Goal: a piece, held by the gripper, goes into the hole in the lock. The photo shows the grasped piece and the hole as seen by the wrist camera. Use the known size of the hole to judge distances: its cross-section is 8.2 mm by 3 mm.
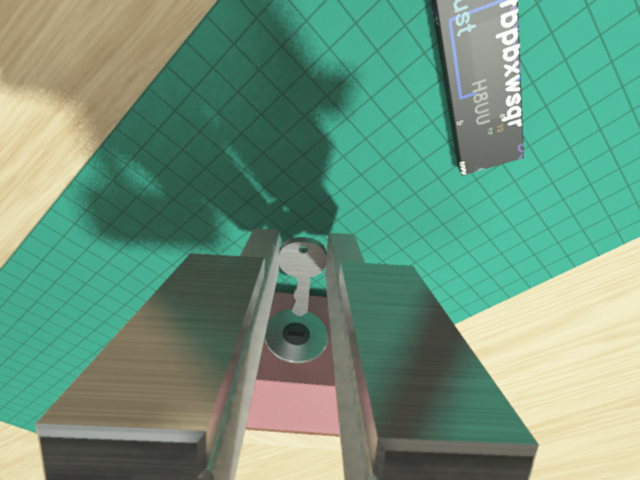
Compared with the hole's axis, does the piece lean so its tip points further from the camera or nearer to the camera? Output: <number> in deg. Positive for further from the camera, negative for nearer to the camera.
1
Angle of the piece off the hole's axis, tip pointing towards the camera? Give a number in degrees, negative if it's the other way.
-1
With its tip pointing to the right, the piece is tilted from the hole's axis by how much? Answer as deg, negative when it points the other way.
4
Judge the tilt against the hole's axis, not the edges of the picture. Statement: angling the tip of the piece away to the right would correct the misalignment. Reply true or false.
false
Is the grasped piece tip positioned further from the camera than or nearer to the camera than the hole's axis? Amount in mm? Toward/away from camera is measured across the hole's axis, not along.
7 mm further
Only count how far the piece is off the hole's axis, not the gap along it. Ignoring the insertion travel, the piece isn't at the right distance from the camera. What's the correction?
Bring it closer to the camera.
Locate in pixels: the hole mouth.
(296, 333)
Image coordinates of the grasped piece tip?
(299, 313)
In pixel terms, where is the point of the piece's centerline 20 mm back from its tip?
(301, 285)
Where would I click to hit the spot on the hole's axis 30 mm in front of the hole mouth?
(303, 292)
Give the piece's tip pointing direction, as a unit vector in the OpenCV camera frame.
[-0.07, 0.76, 0.64]
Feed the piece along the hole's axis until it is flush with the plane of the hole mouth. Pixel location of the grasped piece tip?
(298, 322)
